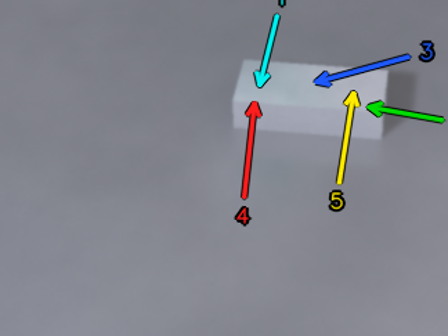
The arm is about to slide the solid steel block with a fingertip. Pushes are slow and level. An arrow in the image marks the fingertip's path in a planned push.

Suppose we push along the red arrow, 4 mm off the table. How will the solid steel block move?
It slides, and turns clockwise by about 45° (seen from above).
